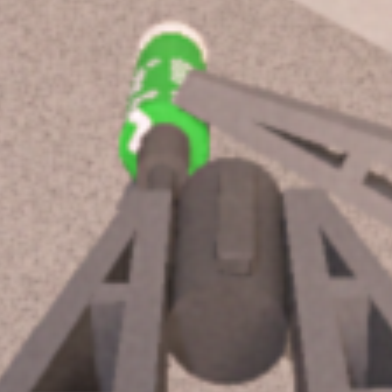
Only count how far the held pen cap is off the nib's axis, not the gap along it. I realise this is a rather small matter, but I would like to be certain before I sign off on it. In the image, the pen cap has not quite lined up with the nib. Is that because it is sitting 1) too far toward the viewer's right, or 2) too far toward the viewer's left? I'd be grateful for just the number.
1

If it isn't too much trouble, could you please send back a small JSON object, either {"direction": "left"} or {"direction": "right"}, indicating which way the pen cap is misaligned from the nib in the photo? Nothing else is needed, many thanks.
{"direction": "right"}

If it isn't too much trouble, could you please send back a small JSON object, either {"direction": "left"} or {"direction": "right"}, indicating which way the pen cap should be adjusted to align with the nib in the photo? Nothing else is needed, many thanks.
{"direction": "left"}

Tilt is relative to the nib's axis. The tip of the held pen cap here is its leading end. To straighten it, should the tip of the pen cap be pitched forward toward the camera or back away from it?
The tip should be pitched back away from the camera.

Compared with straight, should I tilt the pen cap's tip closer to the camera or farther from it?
Farther from the camera.

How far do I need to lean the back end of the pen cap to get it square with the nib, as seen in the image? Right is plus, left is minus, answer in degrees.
2°
